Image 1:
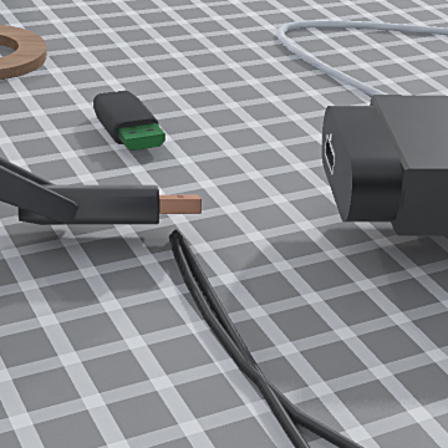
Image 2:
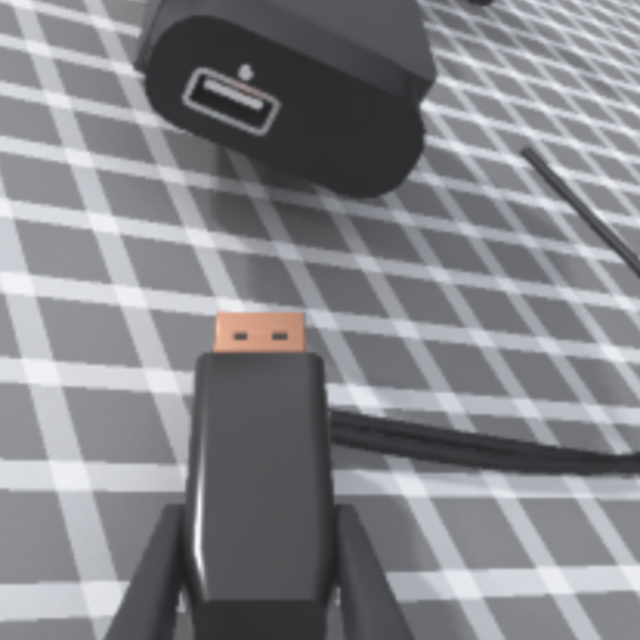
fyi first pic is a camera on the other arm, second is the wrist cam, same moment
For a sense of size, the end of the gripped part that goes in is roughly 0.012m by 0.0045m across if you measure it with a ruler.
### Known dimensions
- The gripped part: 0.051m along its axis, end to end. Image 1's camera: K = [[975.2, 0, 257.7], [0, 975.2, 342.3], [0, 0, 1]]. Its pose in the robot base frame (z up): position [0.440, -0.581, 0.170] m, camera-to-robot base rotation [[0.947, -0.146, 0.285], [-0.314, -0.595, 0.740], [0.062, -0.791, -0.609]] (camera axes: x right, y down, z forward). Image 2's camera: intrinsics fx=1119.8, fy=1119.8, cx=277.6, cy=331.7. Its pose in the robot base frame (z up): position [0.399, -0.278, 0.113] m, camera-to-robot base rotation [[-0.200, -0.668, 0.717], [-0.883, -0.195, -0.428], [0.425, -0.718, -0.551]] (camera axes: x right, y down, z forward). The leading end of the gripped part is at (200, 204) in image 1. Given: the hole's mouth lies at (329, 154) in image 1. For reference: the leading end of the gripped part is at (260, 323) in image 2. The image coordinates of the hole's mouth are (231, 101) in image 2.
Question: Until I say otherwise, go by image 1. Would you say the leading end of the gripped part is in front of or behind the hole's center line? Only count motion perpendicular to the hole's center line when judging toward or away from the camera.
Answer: In front
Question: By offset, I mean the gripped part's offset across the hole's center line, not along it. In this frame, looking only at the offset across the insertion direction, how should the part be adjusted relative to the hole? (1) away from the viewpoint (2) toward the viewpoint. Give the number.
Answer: 1
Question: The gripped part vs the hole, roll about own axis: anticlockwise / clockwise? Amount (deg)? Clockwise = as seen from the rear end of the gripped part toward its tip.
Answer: Anticlockwise, 24.5 degrees
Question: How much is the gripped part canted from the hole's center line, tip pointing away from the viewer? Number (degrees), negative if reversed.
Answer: 0.0
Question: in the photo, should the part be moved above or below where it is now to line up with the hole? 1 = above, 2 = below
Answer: 1
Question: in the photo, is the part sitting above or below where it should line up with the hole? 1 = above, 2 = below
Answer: 2
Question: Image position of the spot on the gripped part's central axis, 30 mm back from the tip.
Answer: (95, 204)
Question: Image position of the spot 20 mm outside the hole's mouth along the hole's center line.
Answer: (262, 153)
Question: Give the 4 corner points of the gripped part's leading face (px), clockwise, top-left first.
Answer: (198, 194), (201, 198), (201, 214), (198, 210)
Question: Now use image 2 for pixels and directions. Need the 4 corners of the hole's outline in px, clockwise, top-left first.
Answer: (200, 71), (275, 103), (261, 130), (187, 100)
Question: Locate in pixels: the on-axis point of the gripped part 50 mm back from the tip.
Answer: (259, 618)
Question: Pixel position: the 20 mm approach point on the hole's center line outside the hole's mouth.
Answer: (228, 164)
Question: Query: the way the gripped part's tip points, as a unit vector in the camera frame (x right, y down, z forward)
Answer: [-0.01, -0.61, 0.79]
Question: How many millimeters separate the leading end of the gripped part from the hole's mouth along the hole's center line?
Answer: 38.8 mm
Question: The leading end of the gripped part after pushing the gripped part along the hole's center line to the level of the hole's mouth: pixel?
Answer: (260, 181)
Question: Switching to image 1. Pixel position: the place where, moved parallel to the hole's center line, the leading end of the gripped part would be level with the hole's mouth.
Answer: (331, 204)
